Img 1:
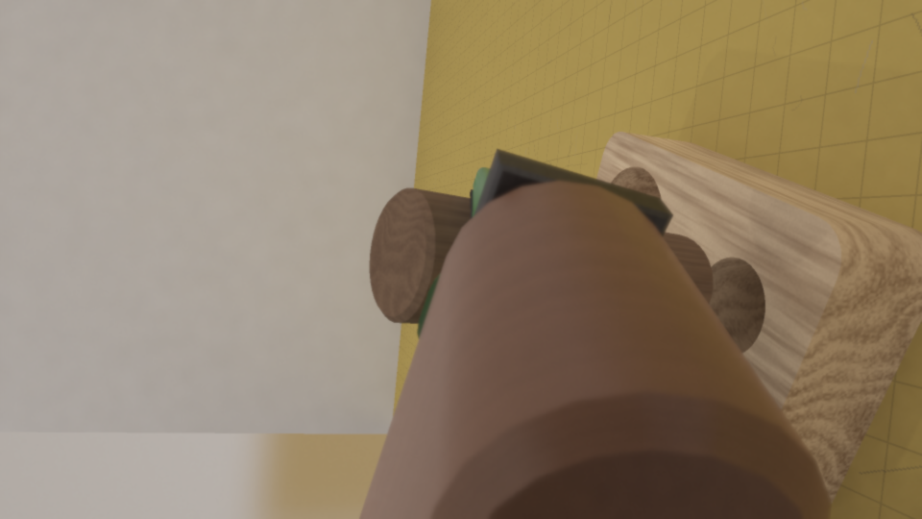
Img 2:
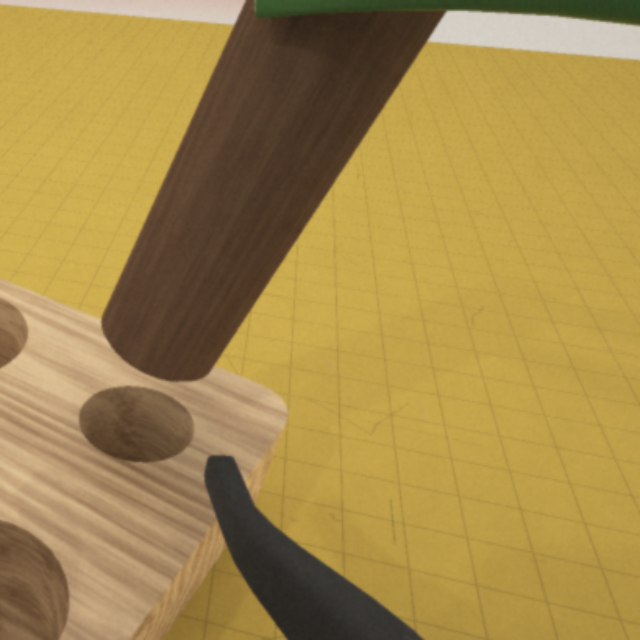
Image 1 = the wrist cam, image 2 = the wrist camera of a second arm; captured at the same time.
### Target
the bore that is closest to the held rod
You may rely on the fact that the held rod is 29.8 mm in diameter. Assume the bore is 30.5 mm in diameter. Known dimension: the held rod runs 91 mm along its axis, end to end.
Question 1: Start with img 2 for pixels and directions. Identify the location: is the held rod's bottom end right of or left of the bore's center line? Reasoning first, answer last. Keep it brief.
Tip at [155, 343], bore at [136, 421]
Gap along the axis ≈ 21.3 mm
Pushed straight in, it lands at [143, 410]
Its miss has a component of 5.3 px right
Scale that way ≈ 3.8 px/mm
Offset = 5.3 / 3.8 = 1.4 mm
Final answer: right
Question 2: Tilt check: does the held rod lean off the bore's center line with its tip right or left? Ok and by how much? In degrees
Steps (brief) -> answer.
Tip at [155, 343]
50 mm back along its center line: [267, 141]
If it were straight, that would be at [195, 123]
The difference has a component of 74.3 px right
At about 5.38 px/mm, that's 74.3 / 5.38 = 13.8 mm
Its back end leans asin(13.8 / 50) = 16° that way, so its tip points left
Final answer: 16 deg left
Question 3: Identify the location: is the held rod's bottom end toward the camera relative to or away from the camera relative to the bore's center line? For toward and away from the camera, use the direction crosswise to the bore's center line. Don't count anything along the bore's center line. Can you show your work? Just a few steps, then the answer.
Img 2: tip at [155, 343], bore at [136, 421]
Img 1: tip at [671, 284], bore at [728, 306]
Let g be the gap along the axis, d the offset away from img 2's camera, and s the offset to the right in img 2
s ≈ 1.4 mm
In img 2 it looks 19.6 mm out along the axis: 0.76 g + 0.65 d = 19.6
In img 1 it looks -5.2 mm across the axis (down is positive): -1.0 d = -5.2
Solving: g = 21.3 mm, d = 5.2 mm
Final answer: away
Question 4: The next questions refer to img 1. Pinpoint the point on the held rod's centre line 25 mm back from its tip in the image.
[611, 278]
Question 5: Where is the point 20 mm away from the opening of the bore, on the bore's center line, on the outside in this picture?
[672, 302]
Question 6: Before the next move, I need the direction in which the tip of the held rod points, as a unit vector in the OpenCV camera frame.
[0.84, 0.09, 0.53]
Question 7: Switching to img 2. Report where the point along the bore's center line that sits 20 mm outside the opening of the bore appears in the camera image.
[147, 359]
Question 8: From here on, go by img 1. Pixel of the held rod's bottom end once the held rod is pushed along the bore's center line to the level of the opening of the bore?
[732, 289]
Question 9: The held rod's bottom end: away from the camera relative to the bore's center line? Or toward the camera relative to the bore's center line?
toward
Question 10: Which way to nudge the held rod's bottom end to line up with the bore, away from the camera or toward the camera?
away
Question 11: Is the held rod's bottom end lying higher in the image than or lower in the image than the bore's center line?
higher
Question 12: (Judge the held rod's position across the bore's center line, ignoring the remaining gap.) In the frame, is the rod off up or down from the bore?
up
